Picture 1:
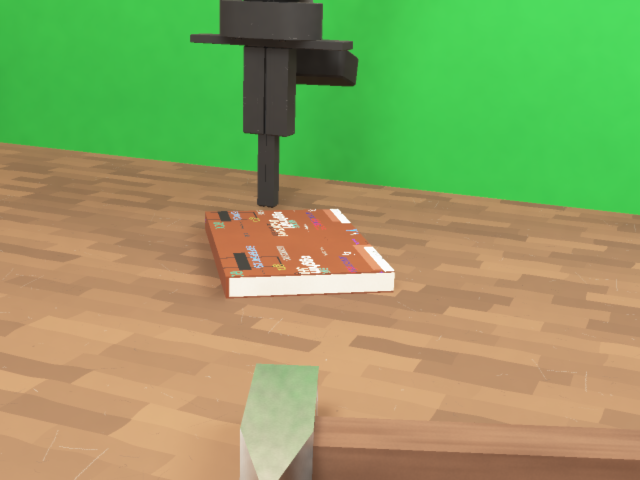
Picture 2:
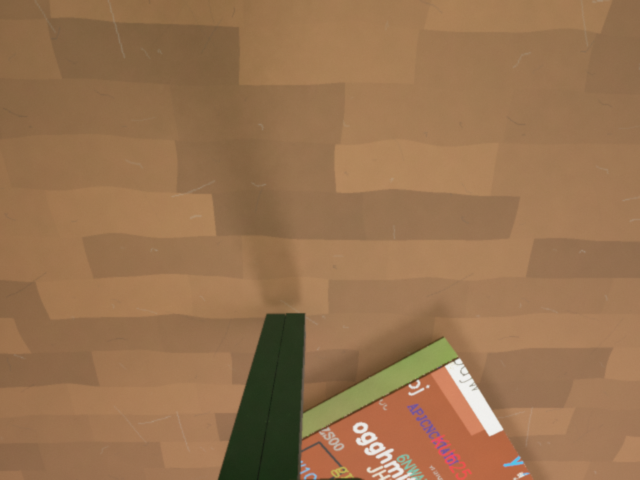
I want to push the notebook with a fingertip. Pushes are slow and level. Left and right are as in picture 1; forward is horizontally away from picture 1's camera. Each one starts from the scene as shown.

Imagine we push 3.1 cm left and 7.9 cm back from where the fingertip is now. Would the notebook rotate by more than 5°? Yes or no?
Yes

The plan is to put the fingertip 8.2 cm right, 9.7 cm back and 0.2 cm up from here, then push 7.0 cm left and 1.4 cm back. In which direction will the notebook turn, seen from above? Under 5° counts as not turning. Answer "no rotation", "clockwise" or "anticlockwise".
anticlockwise

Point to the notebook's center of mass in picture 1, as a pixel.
(289, 247)

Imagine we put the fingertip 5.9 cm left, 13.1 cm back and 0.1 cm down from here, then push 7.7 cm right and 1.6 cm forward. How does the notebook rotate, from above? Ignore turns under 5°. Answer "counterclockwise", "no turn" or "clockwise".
no turn

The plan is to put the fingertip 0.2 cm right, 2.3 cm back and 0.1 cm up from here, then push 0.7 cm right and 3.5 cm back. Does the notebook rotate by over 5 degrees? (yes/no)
no

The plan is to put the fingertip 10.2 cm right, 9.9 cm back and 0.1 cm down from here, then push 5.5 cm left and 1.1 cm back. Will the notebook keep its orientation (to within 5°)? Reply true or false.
true

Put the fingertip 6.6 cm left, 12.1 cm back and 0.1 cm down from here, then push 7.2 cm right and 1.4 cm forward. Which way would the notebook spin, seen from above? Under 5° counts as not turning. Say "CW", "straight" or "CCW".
CW

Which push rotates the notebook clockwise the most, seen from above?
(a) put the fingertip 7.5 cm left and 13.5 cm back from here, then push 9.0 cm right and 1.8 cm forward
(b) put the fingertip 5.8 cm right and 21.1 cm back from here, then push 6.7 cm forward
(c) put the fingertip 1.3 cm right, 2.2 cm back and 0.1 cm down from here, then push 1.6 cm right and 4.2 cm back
(c)
